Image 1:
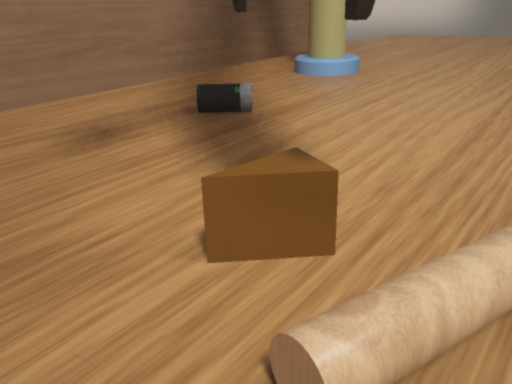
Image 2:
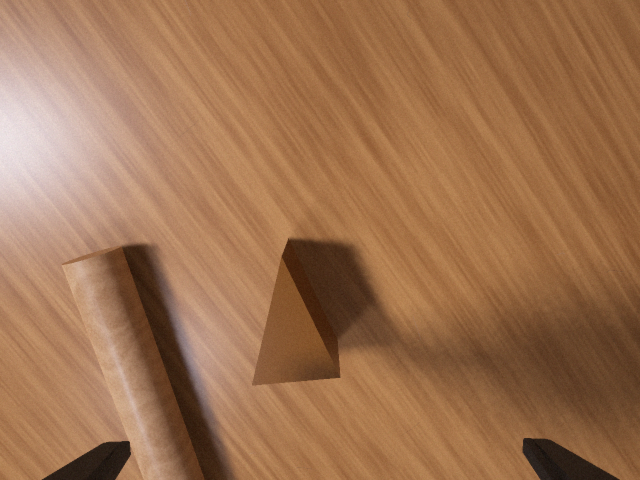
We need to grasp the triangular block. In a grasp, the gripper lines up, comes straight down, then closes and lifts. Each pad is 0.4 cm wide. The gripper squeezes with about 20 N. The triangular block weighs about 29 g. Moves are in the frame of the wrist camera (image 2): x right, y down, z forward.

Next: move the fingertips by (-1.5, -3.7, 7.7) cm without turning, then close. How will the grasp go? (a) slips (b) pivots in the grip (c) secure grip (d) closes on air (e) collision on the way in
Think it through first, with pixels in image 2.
Open fingertips: (164, 283) and (410, 281)
Their height above the table: 1.1 cm
Way in: clear.
The fingers overlap it by 2.7 cm from their tips.
Width at the pads: 1.2 cm
Once gripped, the pads press on it about 20° from head-on.
Weight: about 29 g
Center of mass: (294, 323), 1.6 cm horizontally from the middle of where it's gripped
The pads can hold that.
Answer: c
